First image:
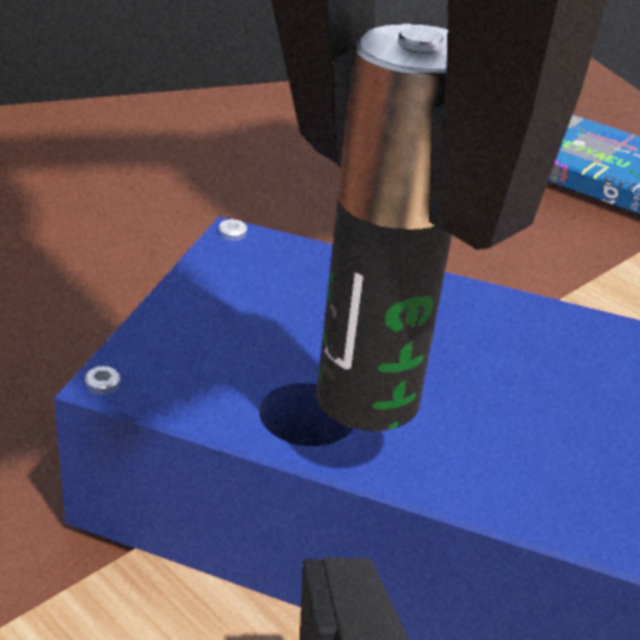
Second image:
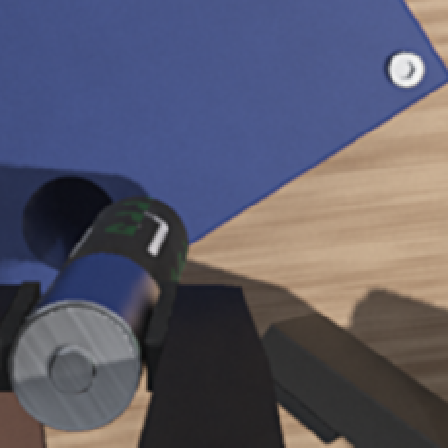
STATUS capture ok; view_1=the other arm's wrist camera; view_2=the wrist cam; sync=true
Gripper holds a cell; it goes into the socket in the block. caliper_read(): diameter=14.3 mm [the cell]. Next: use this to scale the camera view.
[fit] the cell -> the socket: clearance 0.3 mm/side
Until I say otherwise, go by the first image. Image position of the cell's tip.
(367, 399)
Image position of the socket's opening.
(307, 413)
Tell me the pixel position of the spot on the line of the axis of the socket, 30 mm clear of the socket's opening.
(325, 243)
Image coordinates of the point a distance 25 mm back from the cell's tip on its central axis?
(390, 243)
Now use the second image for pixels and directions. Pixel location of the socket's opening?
(70, 224)
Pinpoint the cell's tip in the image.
(139, 243)
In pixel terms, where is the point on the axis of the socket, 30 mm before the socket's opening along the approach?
(26, 281)
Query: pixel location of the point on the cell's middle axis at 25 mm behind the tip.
(112, 296)
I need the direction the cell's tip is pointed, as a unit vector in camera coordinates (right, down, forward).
[-0.01, -0.06, 1.00]
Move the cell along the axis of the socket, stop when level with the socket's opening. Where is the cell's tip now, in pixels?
(150, 224)
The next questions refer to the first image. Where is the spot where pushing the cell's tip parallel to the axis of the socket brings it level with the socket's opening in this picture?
(358, 459)
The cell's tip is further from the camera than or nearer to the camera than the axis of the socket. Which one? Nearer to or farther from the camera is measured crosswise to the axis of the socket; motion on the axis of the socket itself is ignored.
nearer
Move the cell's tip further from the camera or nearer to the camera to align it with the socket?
further
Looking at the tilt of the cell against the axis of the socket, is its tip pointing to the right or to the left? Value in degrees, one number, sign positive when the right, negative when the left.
0
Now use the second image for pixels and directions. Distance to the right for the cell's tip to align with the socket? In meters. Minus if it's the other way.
-0.012
